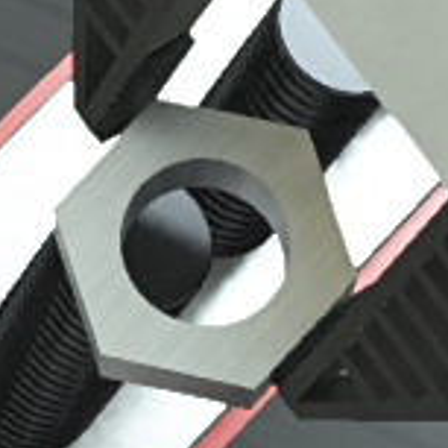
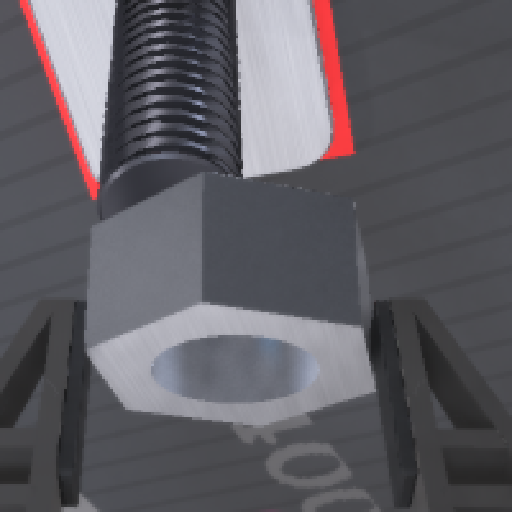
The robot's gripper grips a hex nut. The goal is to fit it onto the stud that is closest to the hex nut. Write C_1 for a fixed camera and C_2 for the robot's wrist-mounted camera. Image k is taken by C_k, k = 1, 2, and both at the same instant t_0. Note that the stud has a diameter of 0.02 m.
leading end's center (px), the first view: (201, 267)
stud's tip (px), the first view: (140, 238)
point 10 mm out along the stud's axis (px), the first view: (161, 210)
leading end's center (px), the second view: (233, 248)
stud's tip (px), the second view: (170, 212)
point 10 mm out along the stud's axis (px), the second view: (169, 264)
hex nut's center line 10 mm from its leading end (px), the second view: (234, 319)
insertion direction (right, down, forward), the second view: [0.01, -0.68, 0.73]
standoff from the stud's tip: 7.9 mm
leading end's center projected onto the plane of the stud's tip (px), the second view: (232, 207)
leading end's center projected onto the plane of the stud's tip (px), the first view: (184, 288)
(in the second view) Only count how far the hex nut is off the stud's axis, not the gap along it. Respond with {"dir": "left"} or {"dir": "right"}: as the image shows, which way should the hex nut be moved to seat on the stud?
{"dir": "left"}
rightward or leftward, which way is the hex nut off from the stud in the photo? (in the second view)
rightward
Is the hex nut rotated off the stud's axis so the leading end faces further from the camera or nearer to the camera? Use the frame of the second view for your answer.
nearer
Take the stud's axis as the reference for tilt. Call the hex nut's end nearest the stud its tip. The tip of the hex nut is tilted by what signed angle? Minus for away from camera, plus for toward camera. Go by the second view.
+17.6°
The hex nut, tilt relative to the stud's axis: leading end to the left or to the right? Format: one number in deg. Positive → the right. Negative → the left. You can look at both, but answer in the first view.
+14.8
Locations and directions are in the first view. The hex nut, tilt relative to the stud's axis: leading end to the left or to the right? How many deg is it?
14.8 degrees right
